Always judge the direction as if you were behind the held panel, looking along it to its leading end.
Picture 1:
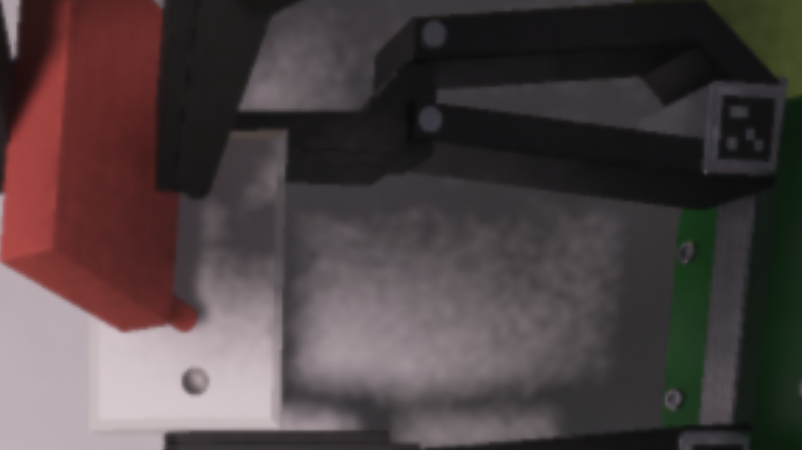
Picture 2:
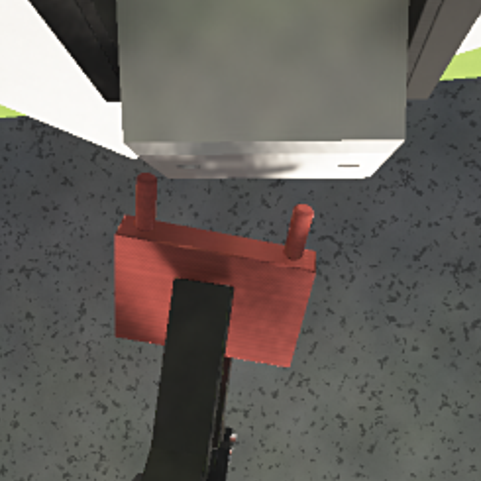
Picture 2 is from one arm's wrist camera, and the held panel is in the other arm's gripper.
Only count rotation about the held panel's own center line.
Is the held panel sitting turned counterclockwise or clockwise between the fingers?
Clockwise

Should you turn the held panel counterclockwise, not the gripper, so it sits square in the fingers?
Yes
